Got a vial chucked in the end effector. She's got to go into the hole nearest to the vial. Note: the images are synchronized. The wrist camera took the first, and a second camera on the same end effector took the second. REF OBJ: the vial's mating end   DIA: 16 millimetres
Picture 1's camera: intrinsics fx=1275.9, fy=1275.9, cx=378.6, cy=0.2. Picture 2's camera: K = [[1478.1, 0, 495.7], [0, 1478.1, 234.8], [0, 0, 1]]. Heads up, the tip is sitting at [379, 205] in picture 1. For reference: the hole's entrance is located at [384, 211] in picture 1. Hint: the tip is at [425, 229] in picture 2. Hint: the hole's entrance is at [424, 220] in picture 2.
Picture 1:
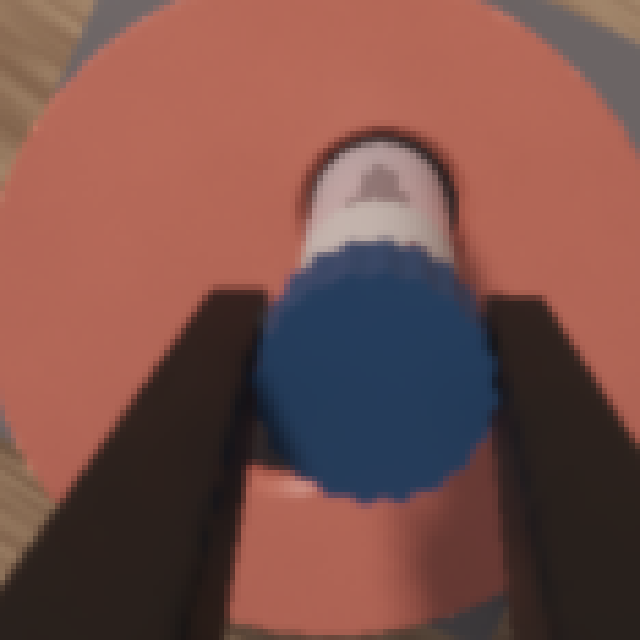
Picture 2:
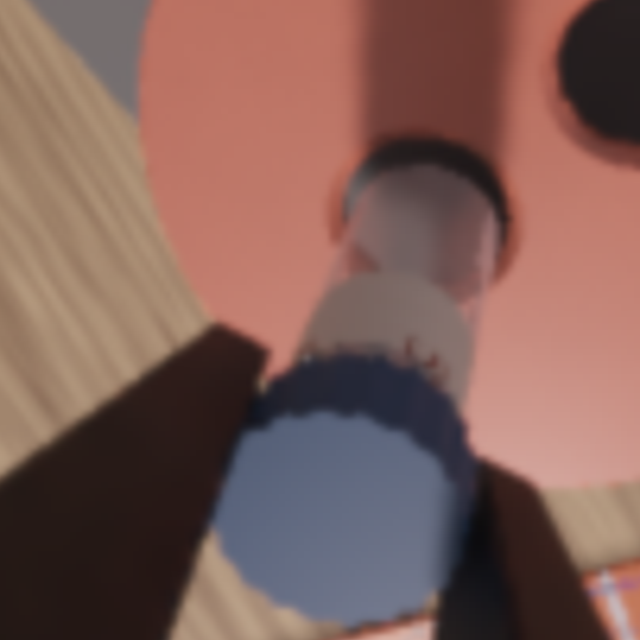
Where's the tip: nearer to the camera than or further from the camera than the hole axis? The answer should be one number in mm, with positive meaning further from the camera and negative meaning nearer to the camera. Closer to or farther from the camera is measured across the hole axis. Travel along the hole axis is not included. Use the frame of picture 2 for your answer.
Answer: +1.0
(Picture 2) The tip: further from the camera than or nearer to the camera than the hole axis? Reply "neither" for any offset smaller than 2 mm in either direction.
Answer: neither
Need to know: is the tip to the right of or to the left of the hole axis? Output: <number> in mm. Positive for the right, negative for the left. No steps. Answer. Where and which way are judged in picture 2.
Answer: +0.4
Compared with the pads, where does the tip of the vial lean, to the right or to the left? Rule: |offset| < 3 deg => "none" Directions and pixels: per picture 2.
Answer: none
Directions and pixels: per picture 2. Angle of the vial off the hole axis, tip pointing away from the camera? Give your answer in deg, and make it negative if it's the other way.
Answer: 0
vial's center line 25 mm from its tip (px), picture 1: [378, 274]
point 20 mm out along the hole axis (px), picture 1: [383, 266]
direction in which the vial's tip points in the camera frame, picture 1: [0.01, -0.13, 0.99]
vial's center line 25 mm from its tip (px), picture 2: [391, 343]
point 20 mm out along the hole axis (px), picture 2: [398, 307]
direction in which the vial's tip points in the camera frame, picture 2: [0.09, -0.43, 0.90]
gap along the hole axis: 0.2 mm
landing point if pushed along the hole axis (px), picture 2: [425, 228]
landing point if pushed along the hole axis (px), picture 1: [379, 204]
